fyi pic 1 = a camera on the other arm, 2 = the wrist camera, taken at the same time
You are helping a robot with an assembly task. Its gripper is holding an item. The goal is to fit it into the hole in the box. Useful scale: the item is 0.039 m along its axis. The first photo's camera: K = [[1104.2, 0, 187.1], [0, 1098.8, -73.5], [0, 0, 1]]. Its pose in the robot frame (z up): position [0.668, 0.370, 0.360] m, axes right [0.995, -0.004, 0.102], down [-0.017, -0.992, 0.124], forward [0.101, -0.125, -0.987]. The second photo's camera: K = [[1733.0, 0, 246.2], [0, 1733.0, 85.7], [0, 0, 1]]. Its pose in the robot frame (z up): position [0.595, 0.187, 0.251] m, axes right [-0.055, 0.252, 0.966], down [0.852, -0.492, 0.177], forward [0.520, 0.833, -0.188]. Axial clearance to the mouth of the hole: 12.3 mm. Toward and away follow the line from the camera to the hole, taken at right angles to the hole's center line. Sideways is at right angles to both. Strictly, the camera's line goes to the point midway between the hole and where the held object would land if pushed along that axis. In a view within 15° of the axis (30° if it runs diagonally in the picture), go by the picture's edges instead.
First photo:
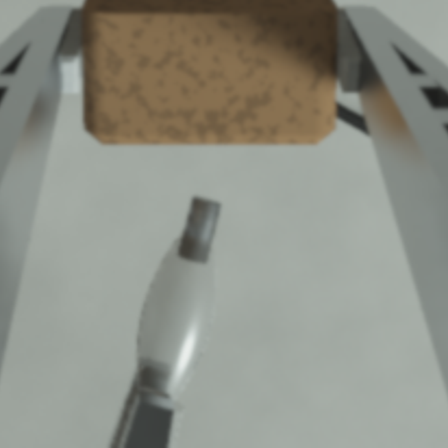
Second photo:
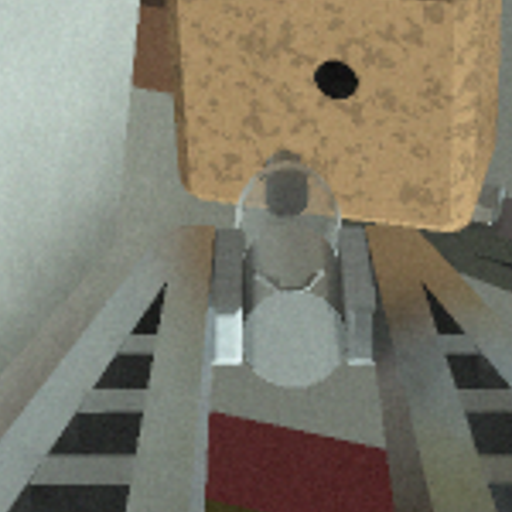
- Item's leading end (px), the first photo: (207,199)
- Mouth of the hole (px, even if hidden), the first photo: (184,112)
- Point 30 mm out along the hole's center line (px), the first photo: (184,335)
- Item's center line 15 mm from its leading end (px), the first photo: (176,317)
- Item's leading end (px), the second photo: (285,170)
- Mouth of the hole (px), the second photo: (336,80)
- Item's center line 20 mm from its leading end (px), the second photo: (289,244)
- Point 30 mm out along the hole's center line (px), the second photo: (246,255)
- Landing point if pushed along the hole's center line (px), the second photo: (319,104)
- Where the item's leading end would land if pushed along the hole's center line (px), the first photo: (207,108)
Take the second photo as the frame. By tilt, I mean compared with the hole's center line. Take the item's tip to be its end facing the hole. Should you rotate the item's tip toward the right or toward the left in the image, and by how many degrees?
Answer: Toward the right, 9°
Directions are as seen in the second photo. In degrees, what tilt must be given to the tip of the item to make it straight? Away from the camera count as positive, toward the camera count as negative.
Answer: -21°
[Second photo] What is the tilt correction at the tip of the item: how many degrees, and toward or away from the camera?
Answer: 21° toward the camera
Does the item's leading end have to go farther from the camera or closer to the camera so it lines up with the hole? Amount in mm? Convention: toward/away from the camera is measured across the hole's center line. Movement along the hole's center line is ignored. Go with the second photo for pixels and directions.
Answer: 3 mm closer
